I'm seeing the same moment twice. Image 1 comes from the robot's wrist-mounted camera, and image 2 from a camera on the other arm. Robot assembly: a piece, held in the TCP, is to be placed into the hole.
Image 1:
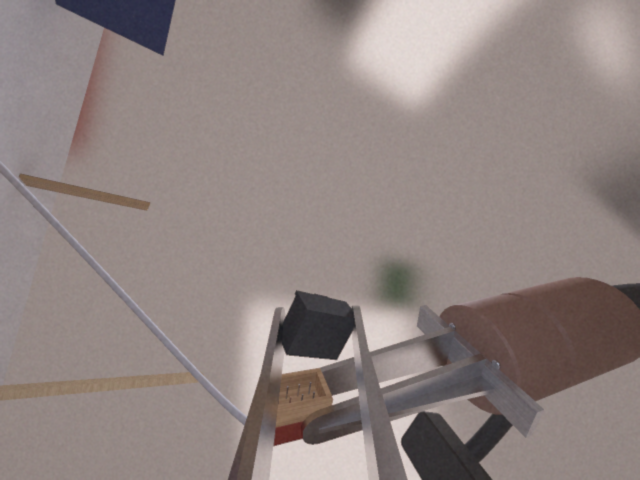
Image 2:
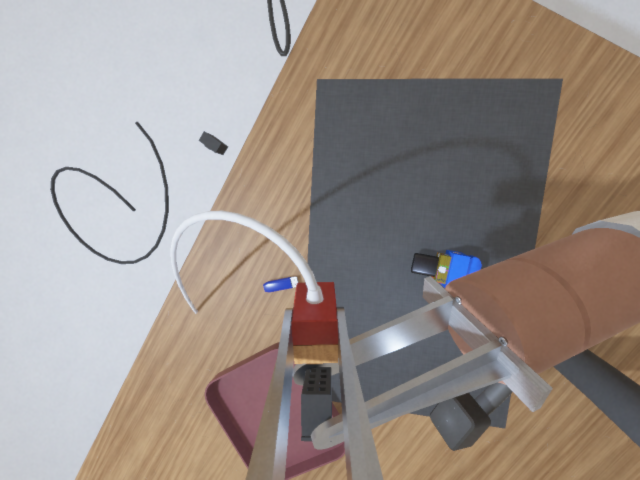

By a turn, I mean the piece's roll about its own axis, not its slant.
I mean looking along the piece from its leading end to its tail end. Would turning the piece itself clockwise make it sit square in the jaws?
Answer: no
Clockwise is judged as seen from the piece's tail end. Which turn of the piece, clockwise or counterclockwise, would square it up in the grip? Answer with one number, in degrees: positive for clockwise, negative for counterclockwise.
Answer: 25
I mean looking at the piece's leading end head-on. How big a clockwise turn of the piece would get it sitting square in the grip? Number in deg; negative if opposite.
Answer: -25
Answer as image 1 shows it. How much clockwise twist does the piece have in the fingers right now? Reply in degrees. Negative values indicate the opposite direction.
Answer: -25
